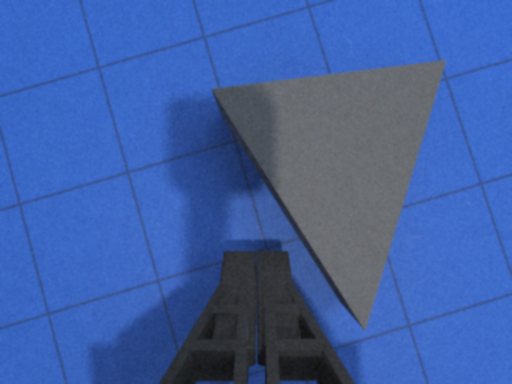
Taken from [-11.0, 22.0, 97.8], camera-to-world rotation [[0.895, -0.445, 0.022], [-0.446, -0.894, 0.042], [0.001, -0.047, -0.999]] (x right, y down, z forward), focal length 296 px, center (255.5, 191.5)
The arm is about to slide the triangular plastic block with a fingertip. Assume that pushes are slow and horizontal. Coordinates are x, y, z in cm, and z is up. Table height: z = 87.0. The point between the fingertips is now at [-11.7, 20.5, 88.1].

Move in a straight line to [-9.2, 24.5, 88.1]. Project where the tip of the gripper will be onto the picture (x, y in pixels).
[270, 114]

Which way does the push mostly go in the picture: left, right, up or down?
up

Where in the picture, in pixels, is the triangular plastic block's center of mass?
[330, 163]

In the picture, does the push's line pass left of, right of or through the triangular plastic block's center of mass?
Left of it

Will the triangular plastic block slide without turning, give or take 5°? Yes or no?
No

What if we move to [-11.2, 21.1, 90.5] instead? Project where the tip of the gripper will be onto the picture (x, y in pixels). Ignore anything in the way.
[265, 245]
